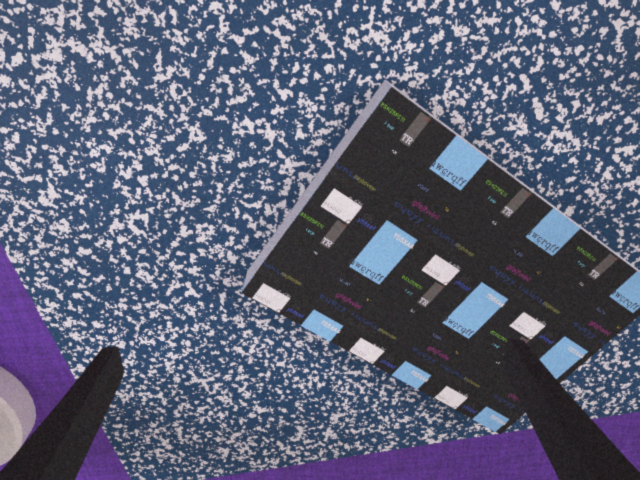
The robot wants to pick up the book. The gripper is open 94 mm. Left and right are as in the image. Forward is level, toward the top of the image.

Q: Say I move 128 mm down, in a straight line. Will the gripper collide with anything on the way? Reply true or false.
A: false

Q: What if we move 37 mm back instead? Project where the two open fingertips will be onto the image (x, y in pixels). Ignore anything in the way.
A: (145, 463) and (482, 456)

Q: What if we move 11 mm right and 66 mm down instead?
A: (213, 238) and (469, 234)
